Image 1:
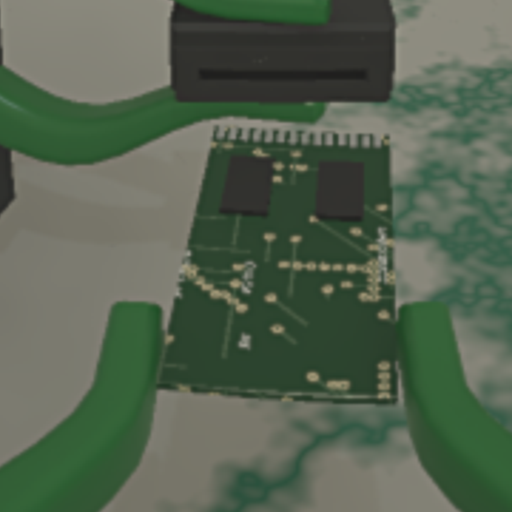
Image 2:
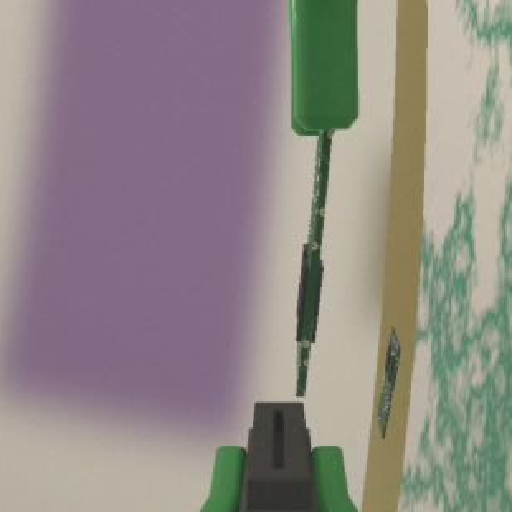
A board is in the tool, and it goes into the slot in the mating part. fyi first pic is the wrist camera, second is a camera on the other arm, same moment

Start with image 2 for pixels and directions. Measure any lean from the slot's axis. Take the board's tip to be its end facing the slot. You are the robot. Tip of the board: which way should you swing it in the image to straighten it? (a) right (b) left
a

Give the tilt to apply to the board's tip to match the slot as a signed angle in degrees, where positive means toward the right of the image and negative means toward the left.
+5°

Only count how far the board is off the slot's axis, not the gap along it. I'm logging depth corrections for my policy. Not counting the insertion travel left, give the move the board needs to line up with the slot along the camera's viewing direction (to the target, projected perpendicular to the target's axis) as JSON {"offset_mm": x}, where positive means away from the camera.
{"offset_mm": -3.3}

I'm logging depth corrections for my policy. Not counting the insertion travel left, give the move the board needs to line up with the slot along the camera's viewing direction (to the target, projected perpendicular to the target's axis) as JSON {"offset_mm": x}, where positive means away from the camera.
{"offset_mm": -3.3}

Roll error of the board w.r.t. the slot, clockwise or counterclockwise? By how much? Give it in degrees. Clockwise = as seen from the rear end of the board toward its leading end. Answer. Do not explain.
2° clockwise

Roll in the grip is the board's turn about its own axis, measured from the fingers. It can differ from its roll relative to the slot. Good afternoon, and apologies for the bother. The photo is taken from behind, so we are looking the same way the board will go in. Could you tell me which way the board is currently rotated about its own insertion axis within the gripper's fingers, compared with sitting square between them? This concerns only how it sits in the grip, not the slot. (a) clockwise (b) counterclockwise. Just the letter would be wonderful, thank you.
a

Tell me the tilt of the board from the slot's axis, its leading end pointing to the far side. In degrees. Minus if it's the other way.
4

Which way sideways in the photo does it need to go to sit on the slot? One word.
left

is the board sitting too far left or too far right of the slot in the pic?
too far right
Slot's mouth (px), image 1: (282, 76)
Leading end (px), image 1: (302, 134)
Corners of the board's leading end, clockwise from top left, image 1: (215, 125), (389, 134), (389, 141), (215, 132)
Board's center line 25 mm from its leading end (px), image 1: (293, 223)
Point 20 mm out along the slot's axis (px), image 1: (282, 127)
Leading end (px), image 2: (300, 367)
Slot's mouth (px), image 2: (279, 435)
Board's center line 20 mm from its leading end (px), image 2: (310, 277)
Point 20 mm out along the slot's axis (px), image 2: (279, 347)
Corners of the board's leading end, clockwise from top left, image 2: (296, 343), (303, 343), (304, 397), (295, 396)
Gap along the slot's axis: 14.4 mm
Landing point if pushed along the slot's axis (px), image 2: (299, 429)
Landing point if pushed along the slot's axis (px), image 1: (300, 97)

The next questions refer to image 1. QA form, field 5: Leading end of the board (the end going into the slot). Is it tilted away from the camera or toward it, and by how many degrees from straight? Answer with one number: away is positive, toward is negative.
-5°

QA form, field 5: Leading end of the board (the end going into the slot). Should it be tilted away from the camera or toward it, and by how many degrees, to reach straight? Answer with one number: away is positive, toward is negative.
5°
